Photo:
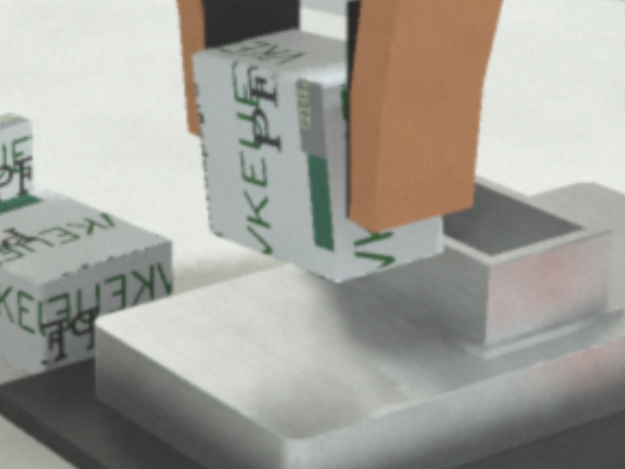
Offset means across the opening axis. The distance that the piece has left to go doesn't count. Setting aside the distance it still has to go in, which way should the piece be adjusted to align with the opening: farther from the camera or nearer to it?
Farther

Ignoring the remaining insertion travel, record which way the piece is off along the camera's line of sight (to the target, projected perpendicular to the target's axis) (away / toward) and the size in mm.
Toward, 29.0 mm

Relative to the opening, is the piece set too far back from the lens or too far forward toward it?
Too far forward toward the lens, 29.0 mm.

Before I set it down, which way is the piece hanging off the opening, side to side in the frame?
Left

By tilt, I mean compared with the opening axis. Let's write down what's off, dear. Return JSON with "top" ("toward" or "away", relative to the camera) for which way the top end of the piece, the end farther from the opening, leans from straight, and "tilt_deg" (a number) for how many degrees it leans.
{"top": "away", "tilt_deg": 5}

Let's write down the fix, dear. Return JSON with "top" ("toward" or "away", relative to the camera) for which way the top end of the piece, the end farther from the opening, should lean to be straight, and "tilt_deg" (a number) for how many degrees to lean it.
{"top": "toward", "tilt_deg": 5}

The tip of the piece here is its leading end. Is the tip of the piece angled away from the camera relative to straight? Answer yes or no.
no

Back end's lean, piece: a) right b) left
b

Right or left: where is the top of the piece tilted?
left
